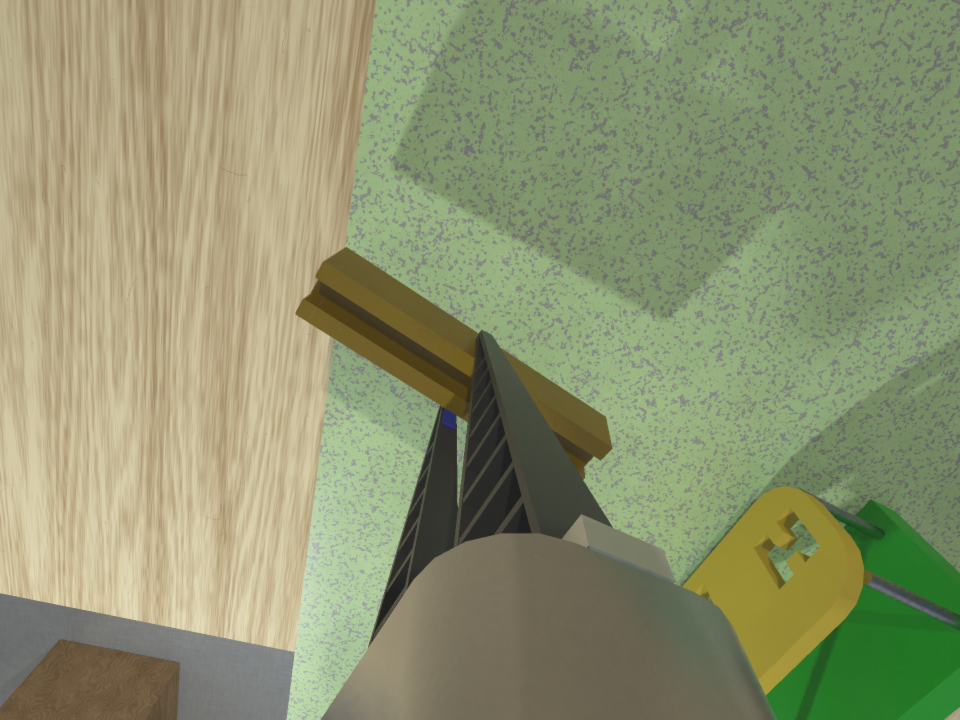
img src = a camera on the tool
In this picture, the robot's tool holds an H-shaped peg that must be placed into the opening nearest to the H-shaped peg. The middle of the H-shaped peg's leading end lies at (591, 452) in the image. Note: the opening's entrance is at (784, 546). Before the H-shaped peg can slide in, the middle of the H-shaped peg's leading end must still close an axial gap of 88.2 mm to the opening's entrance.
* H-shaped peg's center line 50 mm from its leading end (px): (475, 378)
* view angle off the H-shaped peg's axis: 68°
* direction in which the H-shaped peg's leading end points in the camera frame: [0.83, 0.54, 0.14]
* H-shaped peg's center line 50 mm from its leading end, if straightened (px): (467, 392)
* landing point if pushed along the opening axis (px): (790, 548)
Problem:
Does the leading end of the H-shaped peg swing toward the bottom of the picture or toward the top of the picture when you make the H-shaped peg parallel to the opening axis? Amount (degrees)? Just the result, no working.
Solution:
up, 7°
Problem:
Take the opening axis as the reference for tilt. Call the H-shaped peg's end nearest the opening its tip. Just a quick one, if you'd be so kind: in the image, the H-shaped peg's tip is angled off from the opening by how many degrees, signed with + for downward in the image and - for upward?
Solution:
+7°
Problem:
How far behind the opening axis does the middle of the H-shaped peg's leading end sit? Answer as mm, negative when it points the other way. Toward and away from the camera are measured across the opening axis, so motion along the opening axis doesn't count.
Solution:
-3
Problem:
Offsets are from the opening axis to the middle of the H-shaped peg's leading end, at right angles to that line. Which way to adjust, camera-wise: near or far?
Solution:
Far.
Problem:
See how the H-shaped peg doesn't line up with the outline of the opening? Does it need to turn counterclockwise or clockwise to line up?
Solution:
counterclockwise
